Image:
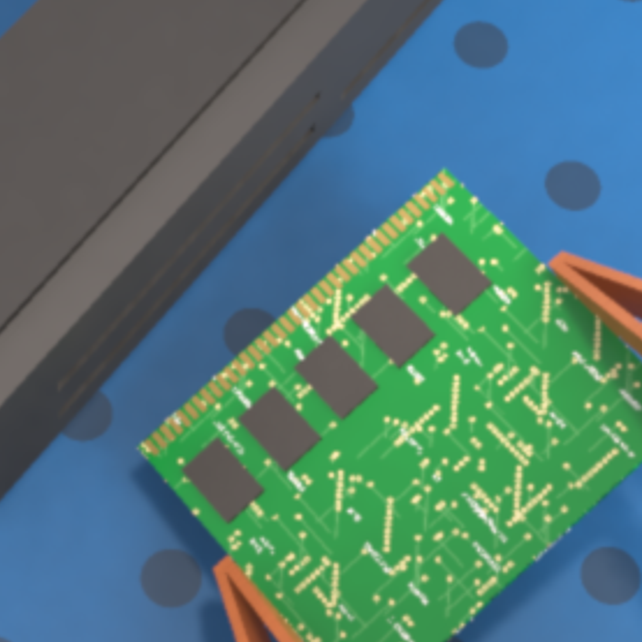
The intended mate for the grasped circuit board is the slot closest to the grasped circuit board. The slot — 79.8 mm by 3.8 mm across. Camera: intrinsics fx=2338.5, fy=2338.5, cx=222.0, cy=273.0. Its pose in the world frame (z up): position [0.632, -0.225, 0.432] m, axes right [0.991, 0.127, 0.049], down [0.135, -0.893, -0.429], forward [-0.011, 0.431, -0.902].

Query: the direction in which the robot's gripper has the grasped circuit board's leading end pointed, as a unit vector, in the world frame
[-0.69, 0.70, -0.16]
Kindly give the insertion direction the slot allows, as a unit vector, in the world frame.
[-0.86, 0.51, 0.00]
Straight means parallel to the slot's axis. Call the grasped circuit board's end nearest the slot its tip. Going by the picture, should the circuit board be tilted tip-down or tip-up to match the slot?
tip-down
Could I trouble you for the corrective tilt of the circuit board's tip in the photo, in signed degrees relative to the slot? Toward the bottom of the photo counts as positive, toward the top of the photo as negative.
+10°
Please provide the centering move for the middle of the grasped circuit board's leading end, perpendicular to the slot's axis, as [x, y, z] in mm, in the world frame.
[0.0, 0.0, 0.1]
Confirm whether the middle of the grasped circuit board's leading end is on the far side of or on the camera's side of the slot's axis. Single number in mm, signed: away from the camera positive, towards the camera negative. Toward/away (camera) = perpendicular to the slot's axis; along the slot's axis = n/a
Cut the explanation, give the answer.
0.1
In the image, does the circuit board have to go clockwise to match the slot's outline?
Yes.
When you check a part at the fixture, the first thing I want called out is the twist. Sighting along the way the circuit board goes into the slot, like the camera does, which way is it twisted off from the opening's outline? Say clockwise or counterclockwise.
counterclockwise
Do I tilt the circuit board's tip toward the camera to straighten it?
Yes.
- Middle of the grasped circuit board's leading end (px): [291, 308]
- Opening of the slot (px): [193, 236]
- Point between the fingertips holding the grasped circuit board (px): [401, 425]
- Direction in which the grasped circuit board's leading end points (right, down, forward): [-0.60, -0.65, 0.45]
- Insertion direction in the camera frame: [-0.79, -0.57, 0.23]
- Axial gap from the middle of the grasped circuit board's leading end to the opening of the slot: 23.5 mm
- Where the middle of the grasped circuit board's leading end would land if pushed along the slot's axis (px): [193, 236]
